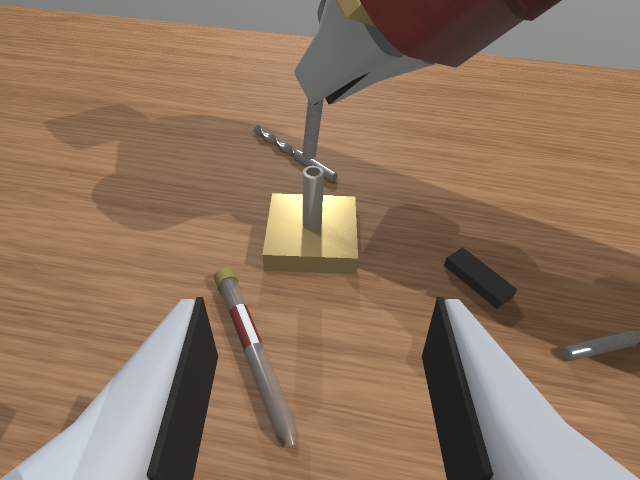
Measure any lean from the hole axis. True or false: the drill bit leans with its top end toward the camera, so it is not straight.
True
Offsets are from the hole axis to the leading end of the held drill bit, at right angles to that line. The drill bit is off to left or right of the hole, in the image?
Left
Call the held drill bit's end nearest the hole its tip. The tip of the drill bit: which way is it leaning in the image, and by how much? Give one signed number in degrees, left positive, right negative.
5°
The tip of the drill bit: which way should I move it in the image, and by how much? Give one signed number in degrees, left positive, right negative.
-5°
